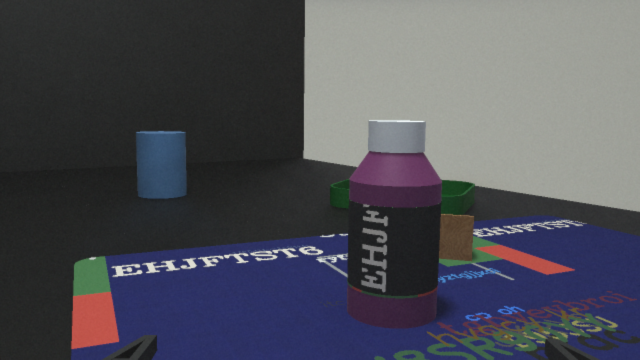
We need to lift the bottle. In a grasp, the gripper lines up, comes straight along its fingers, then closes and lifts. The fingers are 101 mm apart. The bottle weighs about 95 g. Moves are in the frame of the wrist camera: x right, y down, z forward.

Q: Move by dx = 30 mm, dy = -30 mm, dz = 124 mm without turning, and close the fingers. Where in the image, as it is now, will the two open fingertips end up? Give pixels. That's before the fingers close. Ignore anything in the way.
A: [294, 205] and [498, 207]

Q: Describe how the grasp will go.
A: It's held firmly, and lifts cleanly.
